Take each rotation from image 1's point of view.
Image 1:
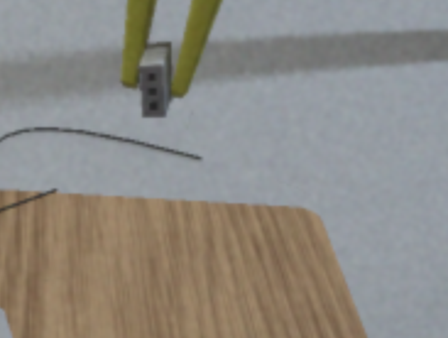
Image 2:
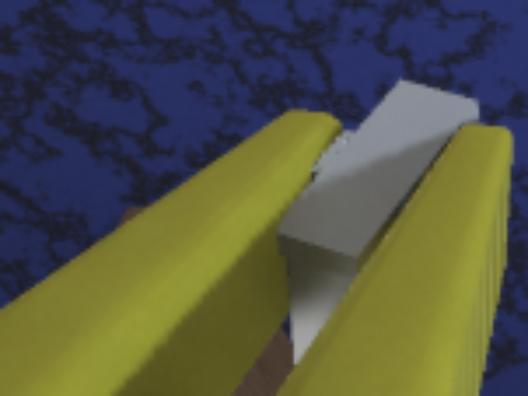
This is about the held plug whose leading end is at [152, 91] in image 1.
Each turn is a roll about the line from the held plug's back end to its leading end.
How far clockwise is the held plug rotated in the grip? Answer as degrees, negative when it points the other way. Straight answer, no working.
-14

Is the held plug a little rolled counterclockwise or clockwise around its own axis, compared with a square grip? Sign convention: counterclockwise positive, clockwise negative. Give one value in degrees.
14
